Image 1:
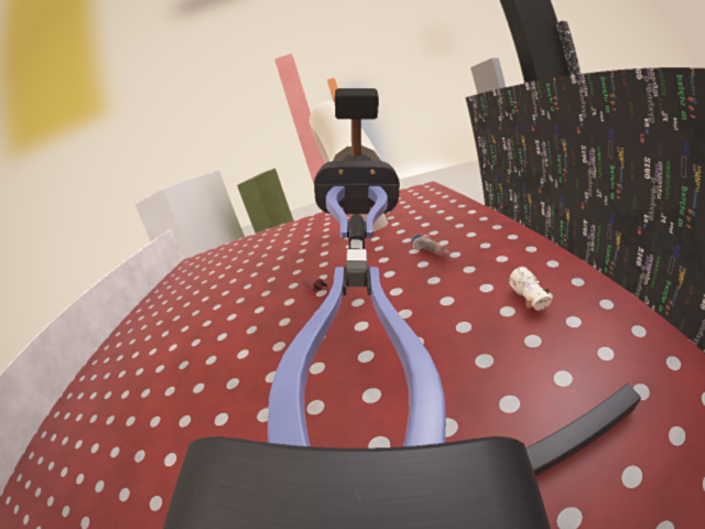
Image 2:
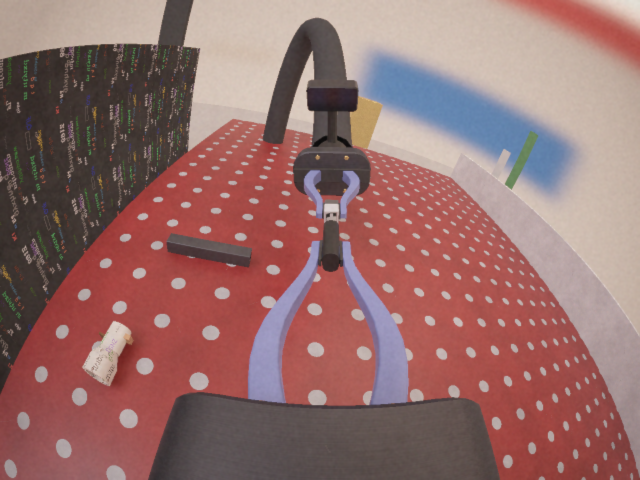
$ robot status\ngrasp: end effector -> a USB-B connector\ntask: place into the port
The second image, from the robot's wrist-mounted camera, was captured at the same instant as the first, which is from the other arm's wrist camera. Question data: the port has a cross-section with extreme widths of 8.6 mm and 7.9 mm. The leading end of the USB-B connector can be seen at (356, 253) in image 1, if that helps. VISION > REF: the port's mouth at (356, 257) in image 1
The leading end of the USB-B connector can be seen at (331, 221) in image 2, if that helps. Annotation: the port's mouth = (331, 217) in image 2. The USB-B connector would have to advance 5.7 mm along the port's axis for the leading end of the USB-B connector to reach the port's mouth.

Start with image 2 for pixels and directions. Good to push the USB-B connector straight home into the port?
Yes. It's lined up and straight, so slide it straight in.
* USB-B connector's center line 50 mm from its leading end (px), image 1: (356, 223)
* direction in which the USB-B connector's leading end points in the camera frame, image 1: [0.00, 0.50, -0.87]
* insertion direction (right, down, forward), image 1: [0.00, 0.50, -0.87]
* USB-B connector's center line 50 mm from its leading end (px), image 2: (330, 260)
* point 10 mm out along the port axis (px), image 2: (331, 223)
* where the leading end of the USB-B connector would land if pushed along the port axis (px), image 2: (331, 217)
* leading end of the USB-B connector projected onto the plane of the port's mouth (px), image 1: (356, 257)
